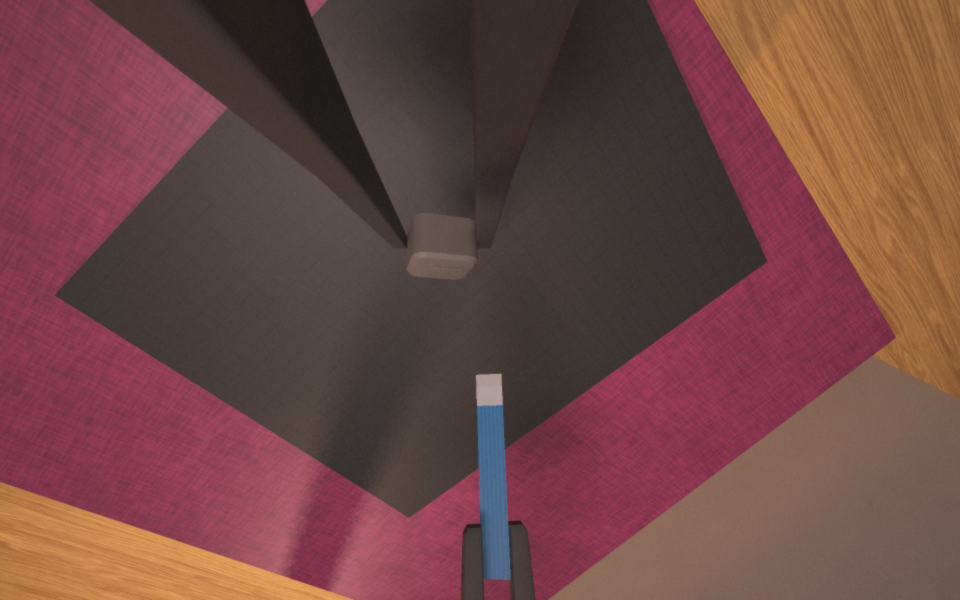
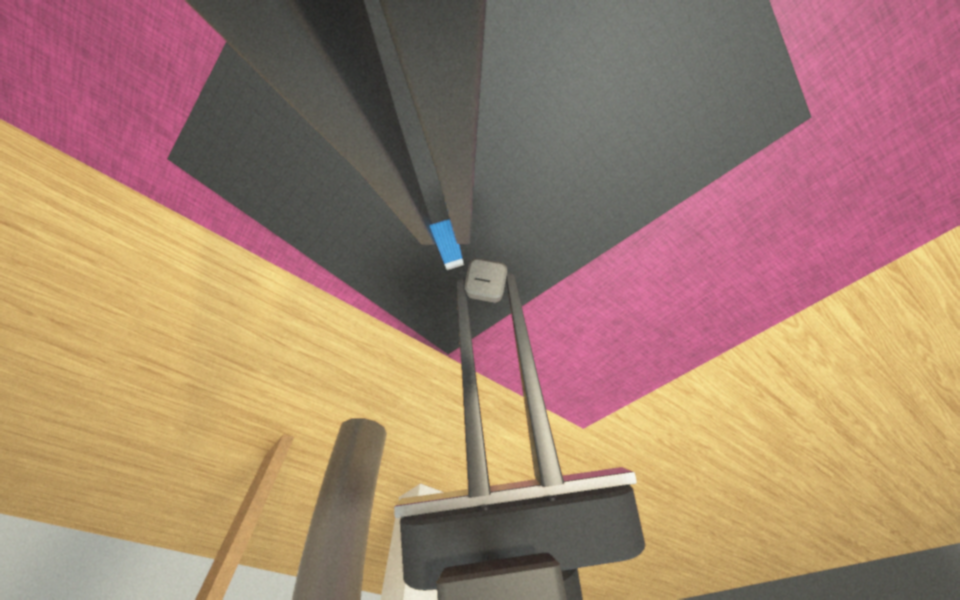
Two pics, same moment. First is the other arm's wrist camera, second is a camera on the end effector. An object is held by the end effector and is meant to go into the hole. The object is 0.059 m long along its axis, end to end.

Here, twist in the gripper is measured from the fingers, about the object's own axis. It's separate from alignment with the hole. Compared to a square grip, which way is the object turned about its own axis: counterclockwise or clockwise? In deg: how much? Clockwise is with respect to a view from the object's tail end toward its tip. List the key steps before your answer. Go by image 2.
Across its tip, its midline runs from (446, 269) to (463, 264)
Square in the fingers, that would run from (446, 266) to (463, 266)
So it's rolled about 17° counterclockwise
So: Counterclockwise, 17°
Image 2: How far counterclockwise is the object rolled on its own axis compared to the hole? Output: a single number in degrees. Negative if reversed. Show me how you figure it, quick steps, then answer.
Across its tip, its midline runs from (446, 269) to (463, 264)
Matched to the hole, that would run from (446, 265) to (463, 268)
So it's rolled about 29° counterclockwise
So: 29
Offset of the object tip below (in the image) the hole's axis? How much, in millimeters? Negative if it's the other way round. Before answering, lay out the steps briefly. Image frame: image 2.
Tip at (455, 266), hole at (482, 279)
Gap along the axis ≈ 38.5 mm
Pushed straight in, it lands at (460, 283)
Its miss has a component of 3.8 px down in the image
Scale that way ≈ 1.63 px/mm
Offset = 3.8 / 1.63 = 2.3 mm
So: 2.3
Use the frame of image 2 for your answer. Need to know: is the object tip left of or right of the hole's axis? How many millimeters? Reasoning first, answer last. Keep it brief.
Tip at (455, 266), hole at (482, 279)
Gap along the axis ≈ 38.5 mm
Pushed straight in, it lands at (460, 283)
Its miss has a component of 22.1 px left
Scale that way ≈ 1.67 px/mm
Offset = 22.1 / 1.67 = 13.2 mm
So: Left, 13.2 mm
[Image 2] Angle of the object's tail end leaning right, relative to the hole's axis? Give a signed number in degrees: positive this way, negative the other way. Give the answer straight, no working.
0
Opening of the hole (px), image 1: (447, 268)
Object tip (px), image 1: (488, 374)
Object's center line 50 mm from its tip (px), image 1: (495, 545)
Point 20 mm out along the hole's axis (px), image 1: (448, 321)
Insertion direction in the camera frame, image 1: [-0.03, -0.96, 0.28]
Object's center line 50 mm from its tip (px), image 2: (444, 230)
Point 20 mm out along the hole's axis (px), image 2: (482, 271)
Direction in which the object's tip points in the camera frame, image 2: [0.01, 0.18, 0.98]
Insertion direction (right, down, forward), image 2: [0.01, 0.18, 0.98]
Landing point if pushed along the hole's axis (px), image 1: (484, 266)
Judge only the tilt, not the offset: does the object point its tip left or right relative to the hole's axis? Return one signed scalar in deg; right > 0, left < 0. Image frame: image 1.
0
